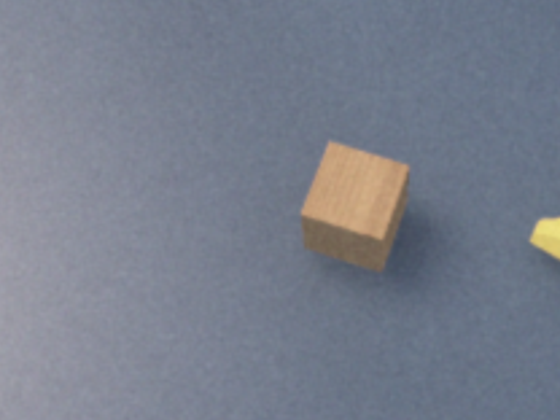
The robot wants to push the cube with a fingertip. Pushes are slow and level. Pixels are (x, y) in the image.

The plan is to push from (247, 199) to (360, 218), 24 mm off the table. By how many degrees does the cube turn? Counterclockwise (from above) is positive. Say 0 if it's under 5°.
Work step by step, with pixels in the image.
In the image, it goes mostly right.
The center of mass is at (355, 207). Projected to the push's height, it's at (355, 195).
The push's line passes below the center of mass.
Pushing right, below the center of mass, turns it counterclockwise.
Answer: 49
